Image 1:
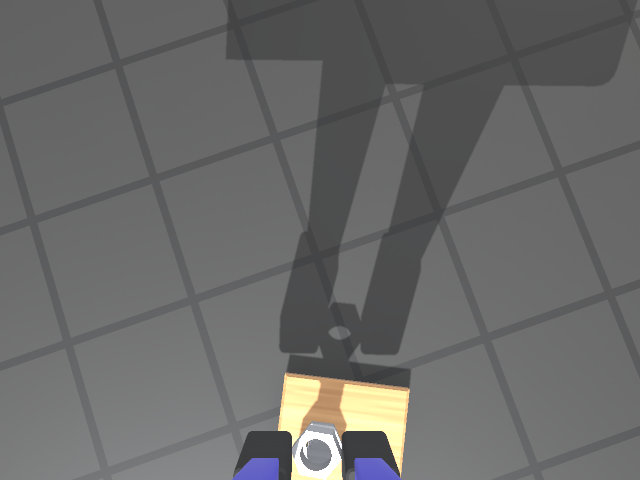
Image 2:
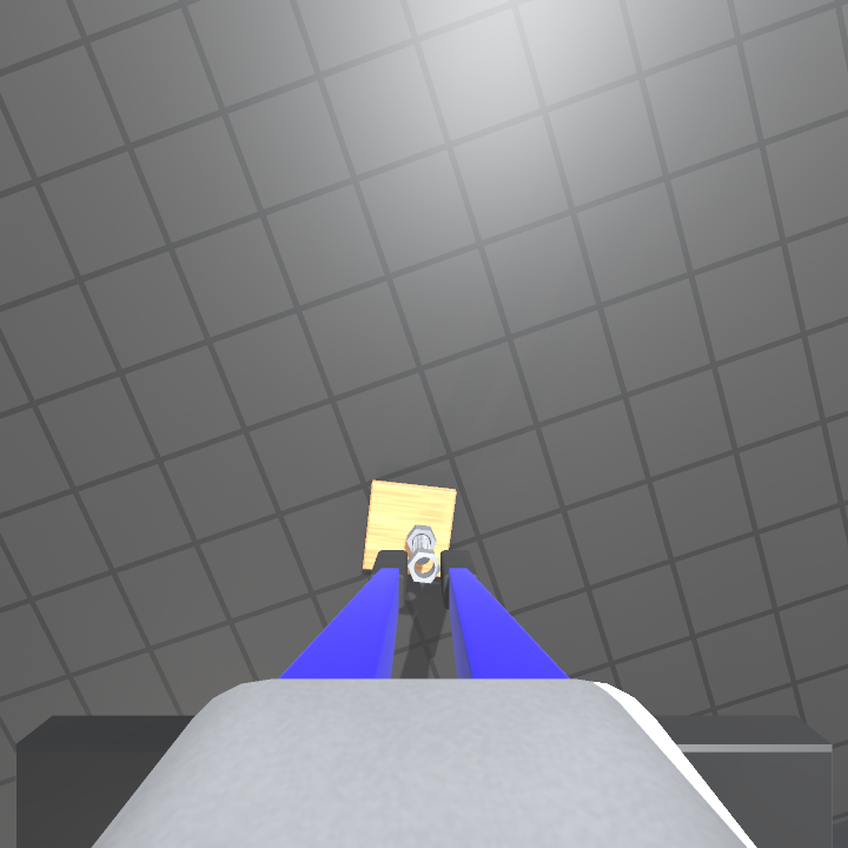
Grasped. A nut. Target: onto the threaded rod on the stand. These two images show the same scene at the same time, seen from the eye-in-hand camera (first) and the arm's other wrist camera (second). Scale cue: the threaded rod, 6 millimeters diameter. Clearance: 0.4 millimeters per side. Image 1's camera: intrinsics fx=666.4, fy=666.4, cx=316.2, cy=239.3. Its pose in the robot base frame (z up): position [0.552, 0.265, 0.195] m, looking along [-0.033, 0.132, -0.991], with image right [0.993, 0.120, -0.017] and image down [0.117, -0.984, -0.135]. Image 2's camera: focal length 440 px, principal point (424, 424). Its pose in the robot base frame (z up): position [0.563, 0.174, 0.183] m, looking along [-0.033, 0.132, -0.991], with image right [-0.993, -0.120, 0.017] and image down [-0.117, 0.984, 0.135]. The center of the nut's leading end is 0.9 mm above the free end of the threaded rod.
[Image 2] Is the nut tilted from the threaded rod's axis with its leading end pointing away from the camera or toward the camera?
away

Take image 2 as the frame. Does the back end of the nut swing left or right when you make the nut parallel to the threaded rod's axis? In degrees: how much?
left, 5°

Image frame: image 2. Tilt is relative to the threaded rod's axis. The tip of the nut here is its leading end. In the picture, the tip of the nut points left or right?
left

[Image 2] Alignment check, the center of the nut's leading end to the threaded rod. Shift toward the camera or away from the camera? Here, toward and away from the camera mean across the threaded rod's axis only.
toward
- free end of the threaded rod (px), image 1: (319, 454)
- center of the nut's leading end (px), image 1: (318, 447)
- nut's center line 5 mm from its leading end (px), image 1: (315, 454)
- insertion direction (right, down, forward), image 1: [0.02, 0.14, 0.99]
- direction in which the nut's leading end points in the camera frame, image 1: [0.10, 0.01, 1.00]
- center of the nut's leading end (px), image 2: (423, 562)
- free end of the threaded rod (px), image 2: (422, 556)
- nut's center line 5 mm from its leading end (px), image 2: (424, 567)
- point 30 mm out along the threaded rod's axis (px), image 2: (423, 605)
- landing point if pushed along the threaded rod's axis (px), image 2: (422, 561)
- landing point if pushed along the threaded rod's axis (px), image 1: (318, 447)

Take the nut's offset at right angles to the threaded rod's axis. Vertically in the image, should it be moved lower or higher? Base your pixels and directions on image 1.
Lower
